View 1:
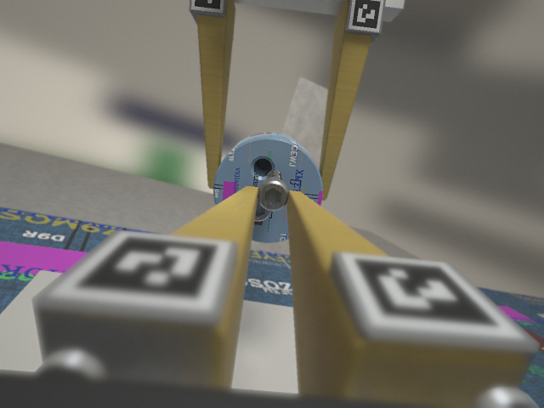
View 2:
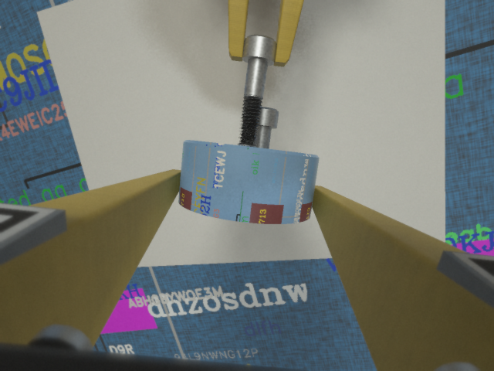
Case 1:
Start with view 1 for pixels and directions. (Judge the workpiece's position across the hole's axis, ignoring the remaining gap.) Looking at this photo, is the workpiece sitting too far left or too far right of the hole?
It's sitting too far right.
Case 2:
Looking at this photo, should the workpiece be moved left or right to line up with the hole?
It should be moved left.
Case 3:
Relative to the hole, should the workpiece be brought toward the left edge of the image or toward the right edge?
It should be brought toward the left edge.
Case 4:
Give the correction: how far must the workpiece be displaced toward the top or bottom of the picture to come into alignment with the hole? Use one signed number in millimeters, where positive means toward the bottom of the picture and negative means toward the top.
-4.6 mm
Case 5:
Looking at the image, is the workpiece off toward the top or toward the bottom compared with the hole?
It's off toward the bottom of the image.
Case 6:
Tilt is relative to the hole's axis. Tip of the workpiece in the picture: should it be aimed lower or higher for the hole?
higher
